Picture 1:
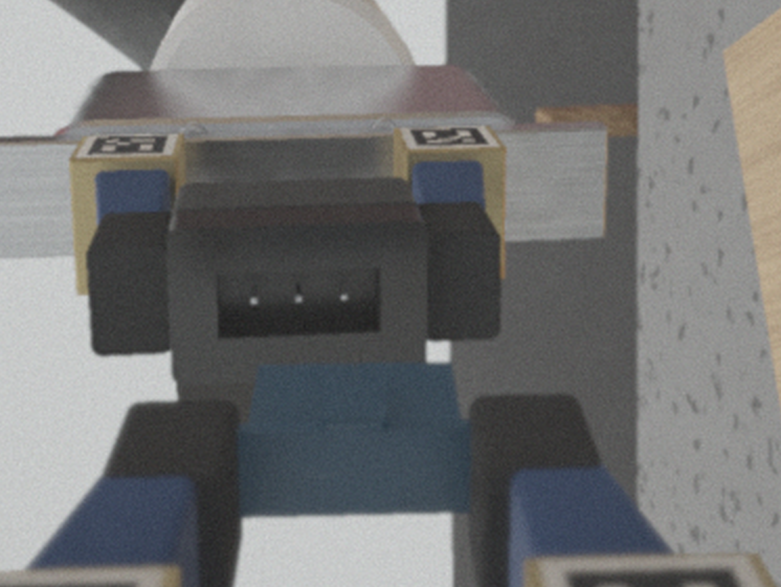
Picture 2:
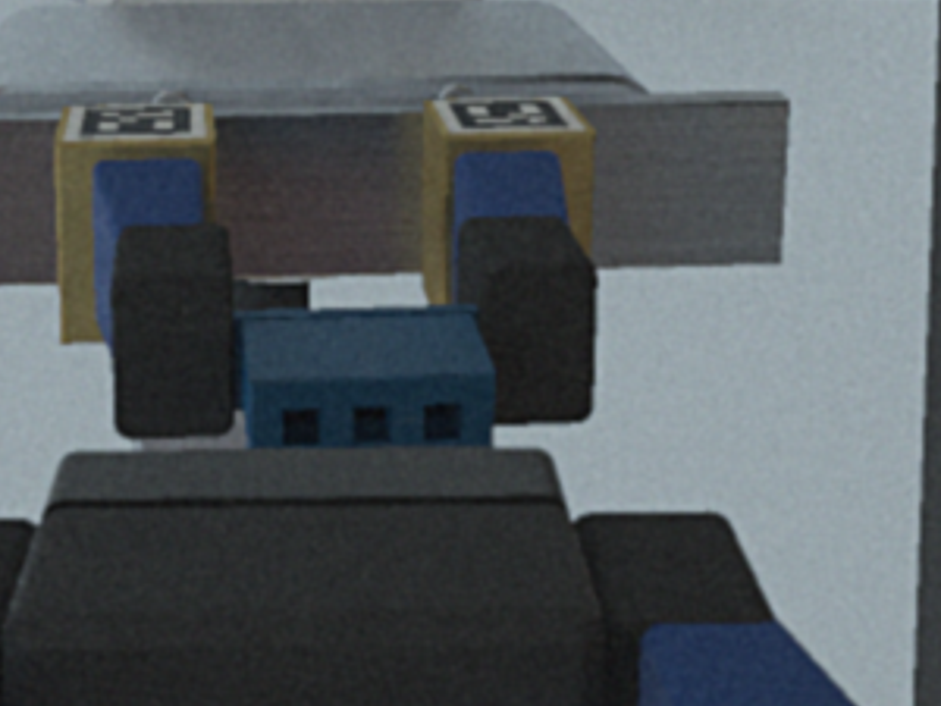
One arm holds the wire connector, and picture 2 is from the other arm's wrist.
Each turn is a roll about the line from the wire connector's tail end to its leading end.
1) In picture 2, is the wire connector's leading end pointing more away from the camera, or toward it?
Toward
